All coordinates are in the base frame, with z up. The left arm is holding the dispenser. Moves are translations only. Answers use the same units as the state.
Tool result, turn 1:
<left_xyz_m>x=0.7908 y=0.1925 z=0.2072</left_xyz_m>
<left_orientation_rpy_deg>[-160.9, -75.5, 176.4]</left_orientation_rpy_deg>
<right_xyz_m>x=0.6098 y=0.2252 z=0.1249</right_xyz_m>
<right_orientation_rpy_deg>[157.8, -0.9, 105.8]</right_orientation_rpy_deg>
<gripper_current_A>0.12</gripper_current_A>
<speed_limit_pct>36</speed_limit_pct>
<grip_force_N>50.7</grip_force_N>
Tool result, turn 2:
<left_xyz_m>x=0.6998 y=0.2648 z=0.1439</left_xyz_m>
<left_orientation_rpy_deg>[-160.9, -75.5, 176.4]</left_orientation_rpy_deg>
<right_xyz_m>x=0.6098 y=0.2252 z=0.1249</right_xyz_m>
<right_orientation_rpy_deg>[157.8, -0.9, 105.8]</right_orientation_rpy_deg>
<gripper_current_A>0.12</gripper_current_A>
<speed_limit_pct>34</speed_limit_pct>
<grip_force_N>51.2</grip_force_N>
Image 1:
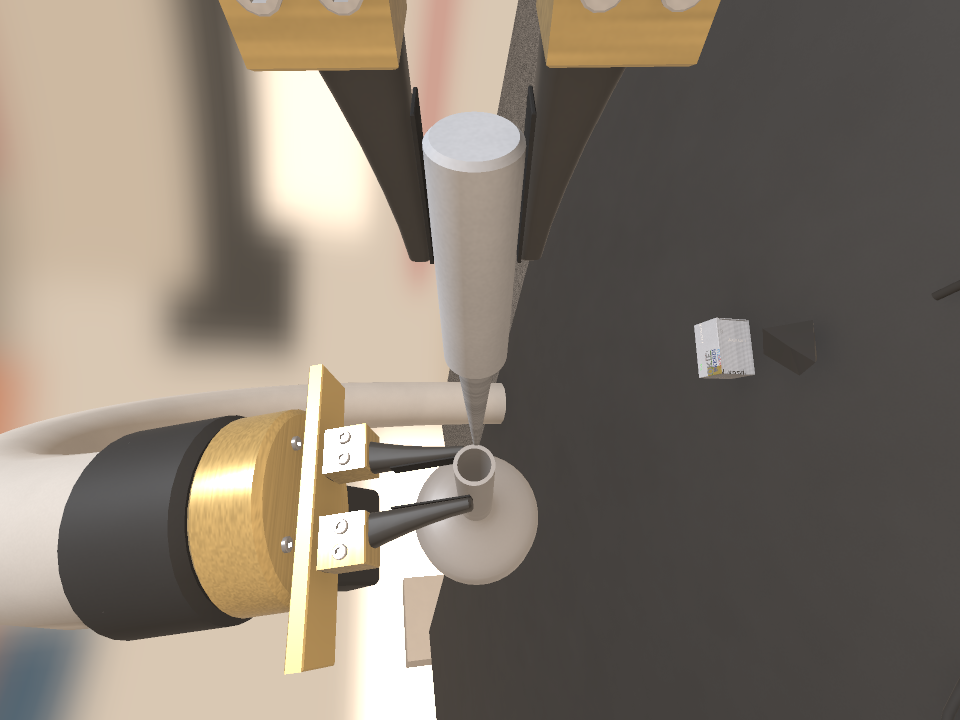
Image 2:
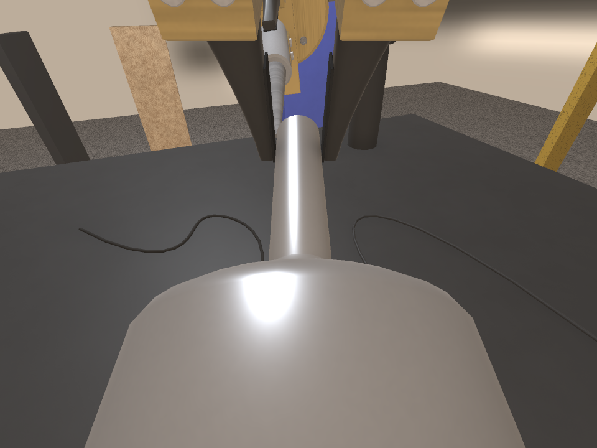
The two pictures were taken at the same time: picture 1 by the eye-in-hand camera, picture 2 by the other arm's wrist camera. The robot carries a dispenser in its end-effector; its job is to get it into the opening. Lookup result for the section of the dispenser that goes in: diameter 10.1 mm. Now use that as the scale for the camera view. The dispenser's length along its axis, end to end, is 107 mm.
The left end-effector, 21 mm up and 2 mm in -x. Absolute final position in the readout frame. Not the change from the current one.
x=0.6978 y=0.2648 z=0.1649
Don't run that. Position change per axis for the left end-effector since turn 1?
x=-0.0910 y=0.0723 z=-0.0633
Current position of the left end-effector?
x=0.6998 y=0.2648 z=0.1439
